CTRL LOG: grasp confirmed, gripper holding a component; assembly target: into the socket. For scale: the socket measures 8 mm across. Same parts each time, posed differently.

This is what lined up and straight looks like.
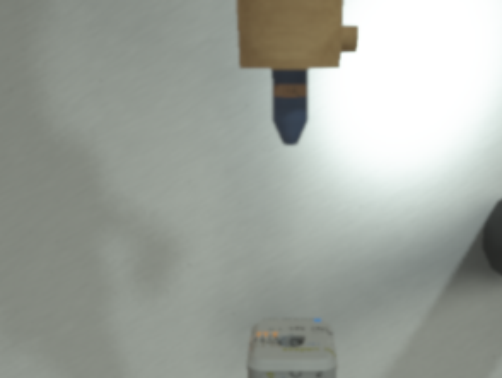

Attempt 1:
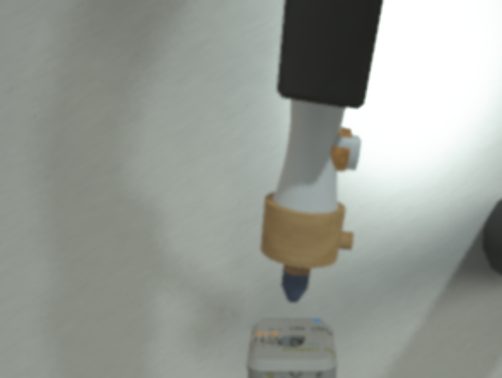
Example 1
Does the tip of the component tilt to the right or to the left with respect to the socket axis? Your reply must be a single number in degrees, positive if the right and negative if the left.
-7
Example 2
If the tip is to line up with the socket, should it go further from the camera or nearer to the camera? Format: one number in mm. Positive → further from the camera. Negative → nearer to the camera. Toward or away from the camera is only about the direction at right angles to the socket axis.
-9.8
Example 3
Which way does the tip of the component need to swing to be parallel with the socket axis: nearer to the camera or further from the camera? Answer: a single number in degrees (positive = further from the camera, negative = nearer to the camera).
-2
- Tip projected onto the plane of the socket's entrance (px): [292, 325]

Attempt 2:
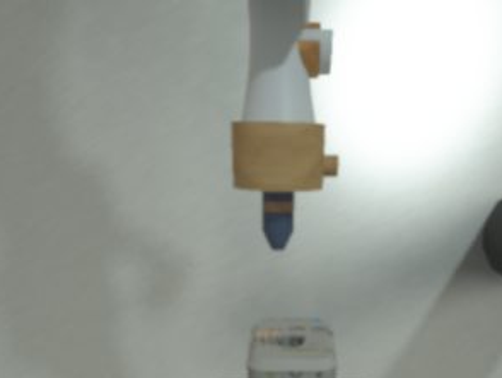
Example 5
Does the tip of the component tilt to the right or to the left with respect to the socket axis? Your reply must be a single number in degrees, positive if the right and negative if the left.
-1
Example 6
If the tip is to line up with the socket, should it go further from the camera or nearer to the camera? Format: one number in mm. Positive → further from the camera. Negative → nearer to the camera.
1.9
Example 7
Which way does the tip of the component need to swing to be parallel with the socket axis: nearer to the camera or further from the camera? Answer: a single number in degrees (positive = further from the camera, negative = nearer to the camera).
7
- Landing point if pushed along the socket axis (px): [279, 343]

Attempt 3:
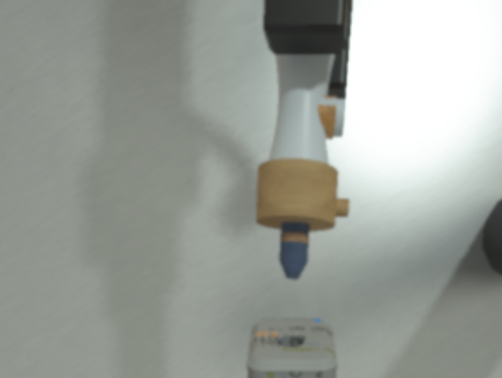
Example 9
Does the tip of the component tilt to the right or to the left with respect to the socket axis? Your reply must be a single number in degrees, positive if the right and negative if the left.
-3
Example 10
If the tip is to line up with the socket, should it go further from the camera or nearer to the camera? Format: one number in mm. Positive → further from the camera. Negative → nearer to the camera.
-4.1
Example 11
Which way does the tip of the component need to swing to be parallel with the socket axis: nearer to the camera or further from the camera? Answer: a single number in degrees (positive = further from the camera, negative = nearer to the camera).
25
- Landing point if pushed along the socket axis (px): [292, 333]

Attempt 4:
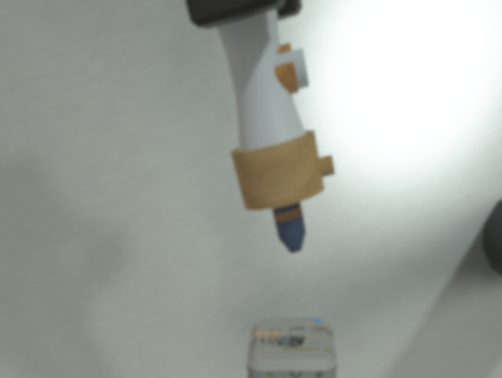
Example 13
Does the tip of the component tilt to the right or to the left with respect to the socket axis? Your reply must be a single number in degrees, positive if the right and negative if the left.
12
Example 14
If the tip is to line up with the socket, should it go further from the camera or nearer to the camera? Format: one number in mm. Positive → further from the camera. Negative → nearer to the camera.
-10.5
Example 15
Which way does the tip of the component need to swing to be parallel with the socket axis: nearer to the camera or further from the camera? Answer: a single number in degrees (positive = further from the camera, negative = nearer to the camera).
1
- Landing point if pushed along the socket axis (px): [295, 324]

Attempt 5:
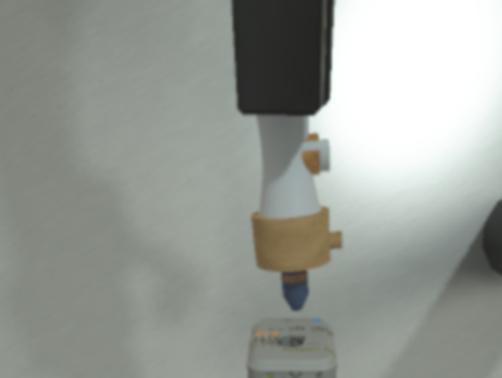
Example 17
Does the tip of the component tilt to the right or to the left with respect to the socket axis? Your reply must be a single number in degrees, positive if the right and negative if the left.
4
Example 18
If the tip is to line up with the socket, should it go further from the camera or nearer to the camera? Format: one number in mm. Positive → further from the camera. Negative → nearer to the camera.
-11.2
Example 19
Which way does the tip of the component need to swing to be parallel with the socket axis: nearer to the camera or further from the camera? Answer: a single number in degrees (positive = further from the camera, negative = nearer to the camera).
4
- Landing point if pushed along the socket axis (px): [296, 323]

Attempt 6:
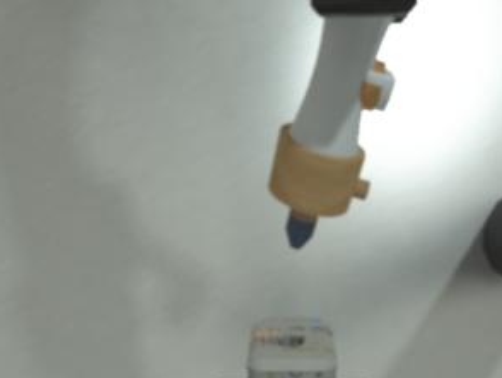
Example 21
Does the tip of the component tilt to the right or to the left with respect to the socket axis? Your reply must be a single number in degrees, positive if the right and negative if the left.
-14
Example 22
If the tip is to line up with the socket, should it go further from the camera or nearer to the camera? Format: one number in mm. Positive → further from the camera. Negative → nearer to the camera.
-10.0
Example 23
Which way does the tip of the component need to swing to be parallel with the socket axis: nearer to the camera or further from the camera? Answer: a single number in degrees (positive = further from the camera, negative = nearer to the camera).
-11
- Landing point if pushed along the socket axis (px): [294, 325]

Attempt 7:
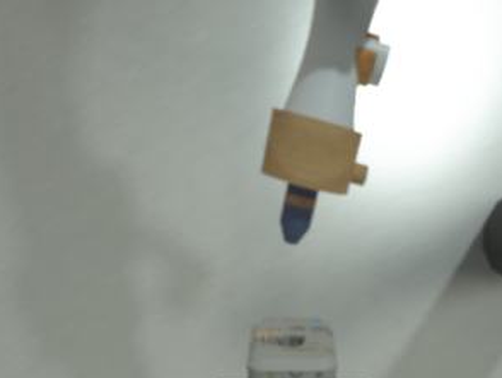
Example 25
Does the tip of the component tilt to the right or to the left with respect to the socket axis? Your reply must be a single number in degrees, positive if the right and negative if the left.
-14
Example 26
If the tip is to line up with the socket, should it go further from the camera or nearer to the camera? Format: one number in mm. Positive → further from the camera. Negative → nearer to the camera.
0.1
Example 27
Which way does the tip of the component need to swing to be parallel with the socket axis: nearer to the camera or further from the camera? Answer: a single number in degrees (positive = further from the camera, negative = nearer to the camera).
6
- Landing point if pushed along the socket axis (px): [290, 340]
